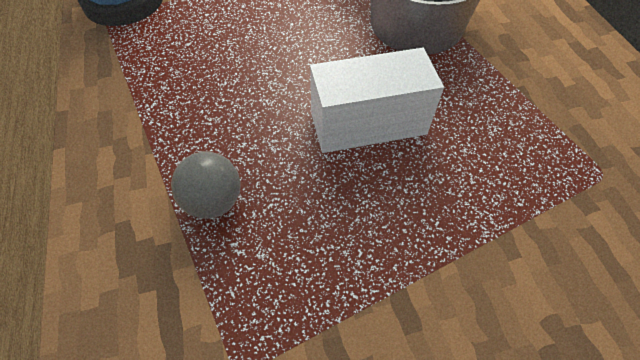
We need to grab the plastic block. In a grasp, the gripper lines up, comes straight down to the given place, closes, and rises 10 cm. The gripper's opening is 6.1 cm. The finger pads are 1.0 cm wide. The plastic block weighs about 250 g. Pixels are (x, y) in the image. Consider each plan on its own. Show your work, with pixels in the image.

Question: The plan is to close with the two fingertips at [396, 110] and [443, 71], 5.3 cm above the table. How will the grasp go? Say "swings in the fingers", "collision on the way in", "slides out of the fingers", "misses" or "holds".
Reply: Way in: clear.
The fingers overlap it by 0.6 cm from their tips.
They meet a corner or a slope.
That's too steep for friction to hold.
Answer: slides out of the fingers

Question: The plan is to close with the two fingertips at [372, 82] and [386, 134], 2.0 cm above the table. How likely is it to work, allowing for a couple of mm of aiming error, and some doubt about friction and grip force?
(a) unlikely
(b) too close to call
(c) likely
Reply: Way in: clear.
The fingers overlap it by 3.9 cm from their tips.
Width at the pads: 4.7 cm
Once gripped, the pads press on it about 5° from head-on.
Weight: about 250 g
Center of mass: [371, 101], 0.8 cm horizontally from the middle of where it's gripped
The pads can hold that.
Answer: c
